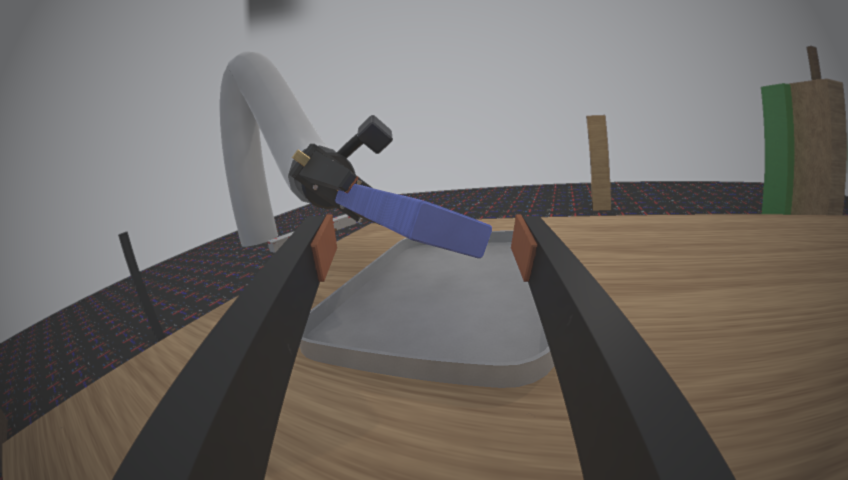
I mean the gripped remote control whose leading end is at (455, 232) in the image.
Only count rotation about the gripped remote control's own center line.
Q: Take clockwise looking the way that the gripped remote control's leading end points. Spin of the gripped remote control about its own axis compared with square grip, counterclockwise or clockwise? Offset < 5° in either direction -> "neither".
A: Clockwise
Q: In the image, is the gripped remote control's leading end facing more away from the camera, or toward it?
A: Toward
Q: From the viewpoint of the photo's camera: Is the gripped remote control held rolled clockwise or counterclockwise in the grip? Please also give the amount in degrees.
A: Counterclockwise, 17°
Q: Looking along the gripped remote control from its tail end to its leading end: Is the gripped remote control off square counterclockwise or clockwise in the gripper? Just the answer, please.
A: Clockwise
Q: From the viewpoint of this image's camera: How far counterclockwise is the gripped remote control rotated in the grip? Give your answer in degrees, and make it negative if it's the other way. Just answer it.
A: +17
